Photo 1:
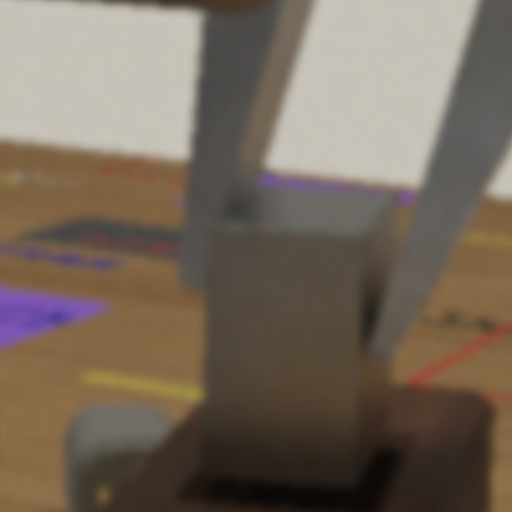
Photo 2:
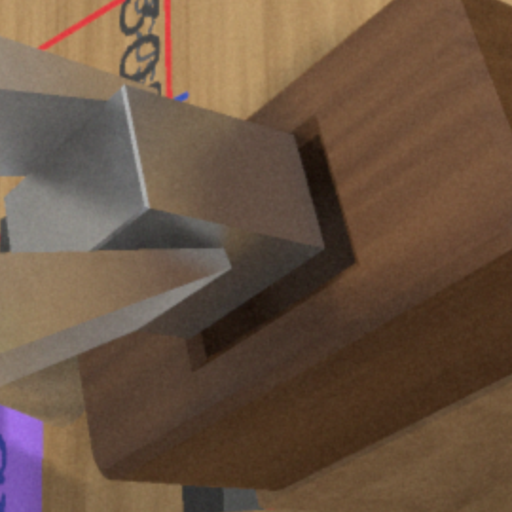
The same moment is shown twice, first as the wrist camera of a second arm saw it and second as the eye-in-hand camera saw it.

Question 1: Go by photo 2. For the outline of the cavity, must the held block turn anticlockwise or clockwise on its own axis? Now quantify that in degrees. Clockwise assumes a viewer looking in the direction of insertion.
0.0°
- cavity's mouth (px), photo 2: (252, 247)
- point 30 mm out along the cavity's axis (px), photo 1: (314, 199)
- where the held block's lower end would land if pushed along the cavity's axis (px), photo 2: (251, 242)
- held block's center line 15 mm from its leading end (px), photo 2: (151, 220)
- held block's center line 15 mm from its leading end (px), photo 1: (304, 318)
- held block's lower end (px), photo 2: (242, 240)
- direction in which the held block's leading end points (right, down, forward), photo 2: [0.79, 0.18, 0.58]
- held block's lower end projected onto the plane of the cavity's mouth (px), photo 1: (299, 463)
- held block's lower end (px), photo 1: (299, 449)
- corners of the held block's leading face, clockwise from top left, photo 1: (253, 411), (389, 423), (352, 491), (199, 477)
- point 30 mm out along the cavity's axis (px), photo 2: (62, 205)
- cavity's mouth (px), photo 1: (304, 464)
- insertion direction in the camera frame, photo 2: [0.79, 0.18, 0.58]
